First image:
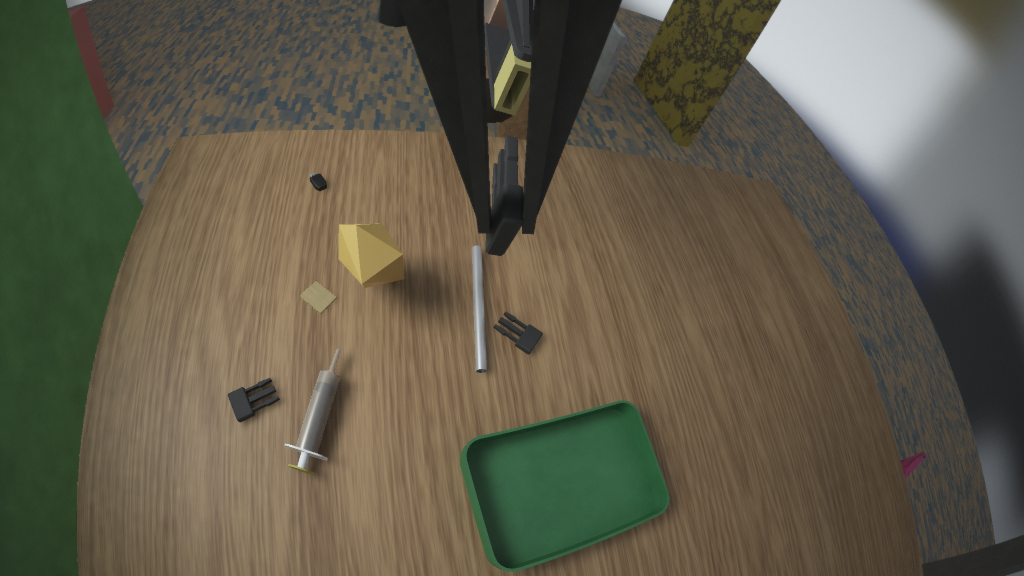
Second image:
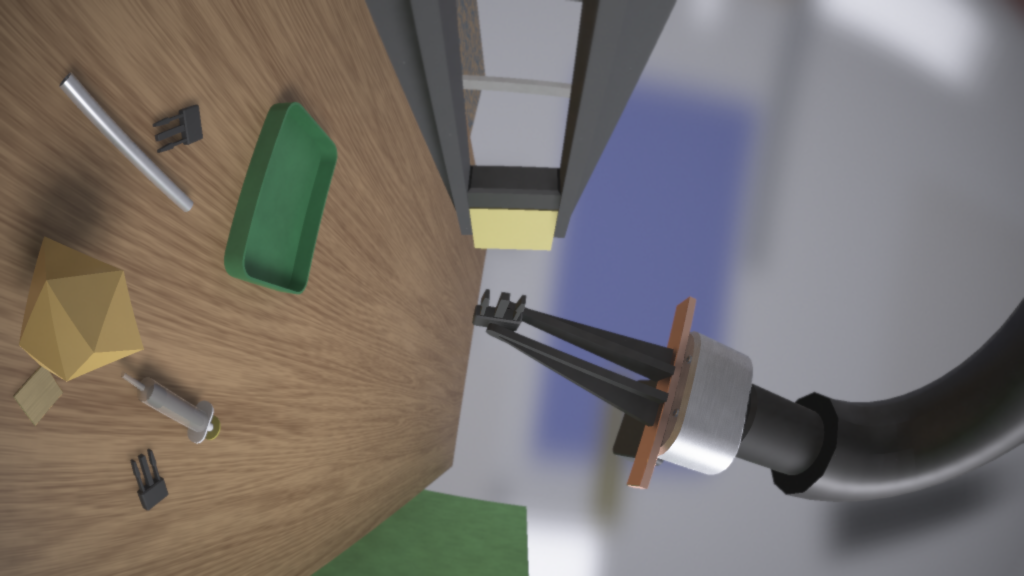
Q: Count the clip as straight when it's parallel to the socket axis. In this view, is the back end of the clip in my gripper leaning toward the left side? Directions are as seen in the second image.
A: Yes

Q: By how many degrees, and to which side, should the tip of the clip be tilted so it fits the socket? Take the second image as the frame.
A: 9° to the left

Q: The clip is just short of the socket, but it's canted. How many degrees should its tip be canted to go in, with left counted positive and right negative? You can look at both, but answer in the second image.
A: +9°

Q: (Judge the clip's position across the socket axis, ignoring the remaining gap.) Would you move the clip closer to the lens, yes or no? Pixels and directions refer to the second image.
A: No

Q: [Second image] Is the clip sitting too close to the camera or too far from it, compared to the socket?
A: Too close

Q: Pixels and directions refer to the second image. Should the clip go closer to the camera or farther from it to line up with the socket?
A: Farther

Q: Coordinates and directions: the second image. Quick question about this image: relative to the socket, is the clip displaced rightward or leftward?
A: It's displaced leftward.

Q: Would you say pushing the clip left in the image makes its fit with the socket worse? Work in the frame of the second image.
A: Yes
